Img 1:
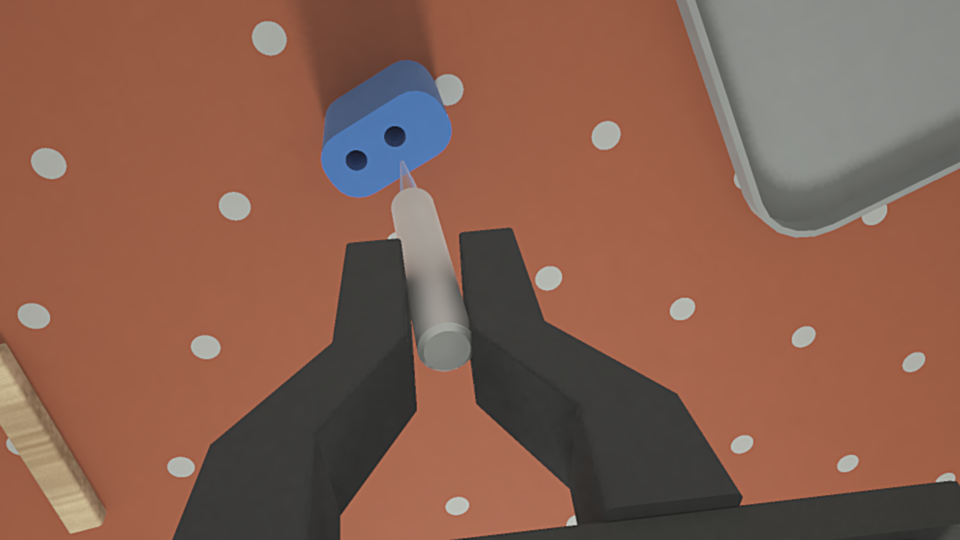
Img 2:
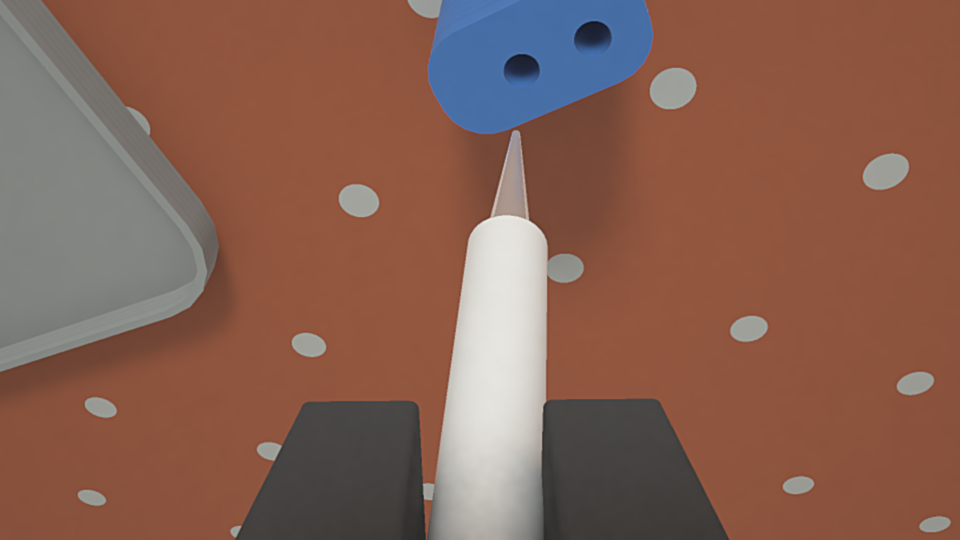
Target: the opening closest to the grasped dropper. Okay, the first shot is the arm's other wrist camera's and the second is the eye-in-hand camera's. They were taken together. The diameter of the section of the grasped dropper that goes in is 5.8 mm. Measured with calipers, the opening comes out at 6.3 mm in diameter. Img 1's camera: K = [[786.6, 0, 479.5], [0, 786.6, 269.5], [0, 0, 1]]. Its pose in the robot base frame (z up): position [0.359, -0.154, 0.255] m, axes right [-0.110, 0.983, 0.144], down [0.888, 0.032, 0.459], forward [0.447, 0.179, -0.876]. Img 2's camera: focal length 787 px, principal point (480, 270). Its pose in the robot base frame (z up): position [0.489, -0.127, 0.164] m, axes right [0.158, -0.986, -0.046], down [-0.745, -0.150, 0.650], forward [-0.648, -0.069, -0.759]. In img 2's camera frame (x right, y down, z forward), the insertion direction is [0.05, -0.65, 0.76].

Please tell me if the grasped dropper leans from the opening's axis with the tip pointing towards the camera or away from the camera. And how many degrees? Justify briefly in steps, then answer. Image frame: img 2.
If it were straight, the grasped dropper would be seen about 31° from end-on
It's seen about 29° from end-on
Its back end leans 31 - 29 = 2° towards the camera, so its tip points away from the camera
=> Away, 2°
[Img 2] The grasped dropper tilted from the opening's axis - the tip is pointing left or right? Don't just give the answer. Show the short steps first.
Tip at (516, 133)
50 mm back along its center line: (497, 376)
If it were straight, that would be at (510, 384)
The difference has a component of 13.0 px left
At about 9.73 px/mm, that's 13.0 / 9.73 = 1.3 mm
Its back end leans asin(1.3 / 50) = 1° that way, so its tip points right
=> Right
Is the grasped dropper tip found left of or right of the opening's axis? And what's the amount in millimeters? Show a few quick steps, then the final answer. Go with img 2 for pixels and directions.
Tip at (516, 133), opening at (521, 70)
Gap along the axis ≈ 21.4 mm
Pushed straight in, it lands at (517, 69)
Its miss has a component of 4.3 px left
Scale that way ≈ 5.81 px/mm
Offset = 4.3 / 5.81 = 0.7 mm
=> Left, 0.7 mm
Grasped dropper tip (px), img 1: (402, 162)
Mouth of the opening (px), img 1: (395, 136)
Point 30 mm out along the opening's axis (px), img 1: (401, 173)
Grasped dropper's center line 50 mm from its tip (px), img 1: (423, 250)
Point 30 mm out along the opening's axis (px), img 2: (520, 166)
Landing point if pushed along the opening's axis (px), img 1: (397, 137)
